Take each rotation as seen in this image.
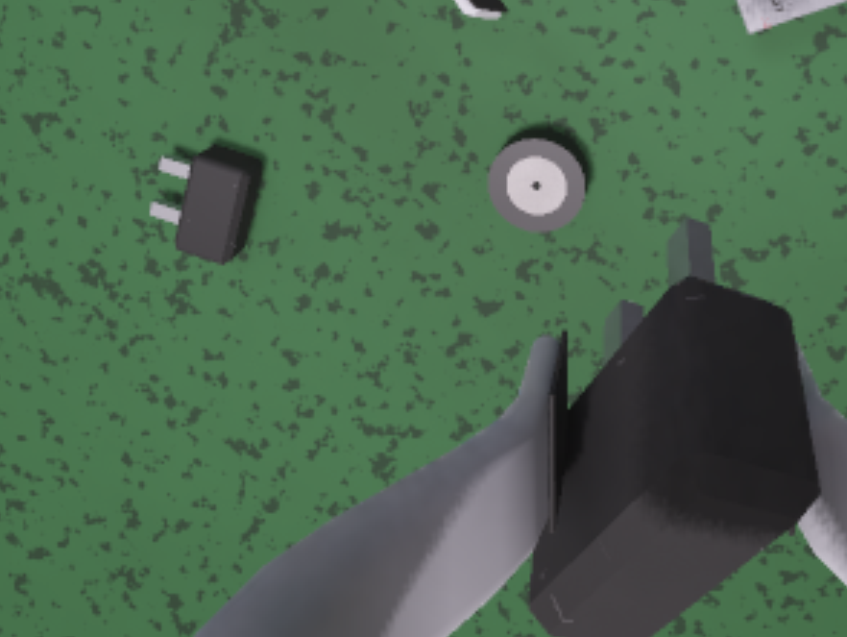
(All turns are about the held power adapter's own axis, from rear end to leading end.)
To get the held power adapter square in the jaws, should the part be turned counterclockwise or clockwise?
Counterclockwise

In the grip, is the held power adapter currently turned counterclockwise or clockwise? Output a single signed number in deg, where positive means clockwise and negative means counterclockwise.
27
